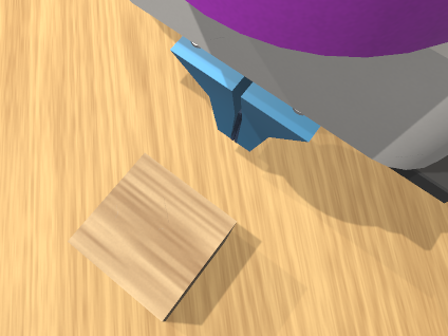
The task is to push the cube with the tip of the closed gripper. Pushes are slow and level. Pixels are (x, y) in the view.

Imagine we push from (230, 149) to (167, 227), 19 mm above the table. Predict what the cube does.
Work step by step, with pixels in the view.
In the view, it goes mostly down.
The center of mass is at (155, 241).
The push's line passes through the center of mass.
Pushing down, through the center of mass, slides it with almost no turn.
Answer: It slides along with almost no turn.
